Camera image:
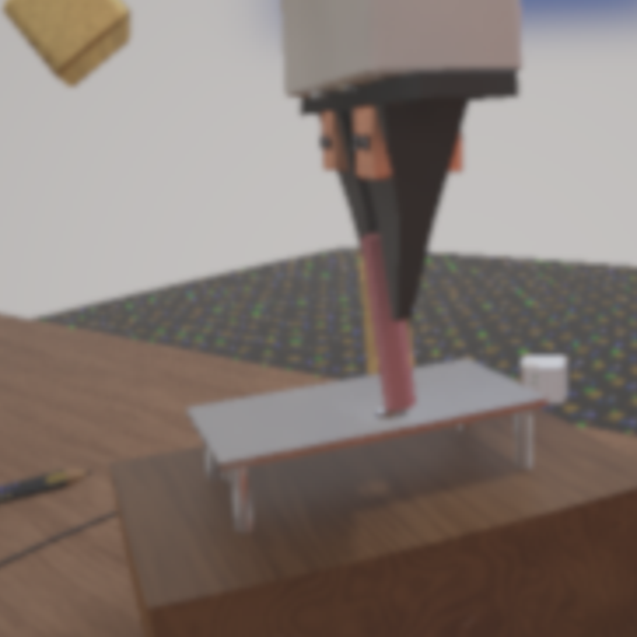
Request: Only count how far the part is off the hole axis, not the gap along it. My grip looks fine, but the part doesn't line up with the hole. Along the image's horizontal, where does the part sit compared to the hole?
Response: To the right of it.

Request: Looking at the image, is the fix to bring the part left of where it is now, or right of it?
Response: The fix is to bring it left.

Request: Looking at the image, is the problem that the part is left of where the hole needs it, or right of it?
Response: It's right of it.

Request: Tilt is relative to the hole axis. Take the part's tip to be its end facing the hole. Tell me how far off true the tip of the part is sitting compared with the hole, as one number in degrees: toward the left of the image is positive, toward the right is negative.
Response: -3.7°
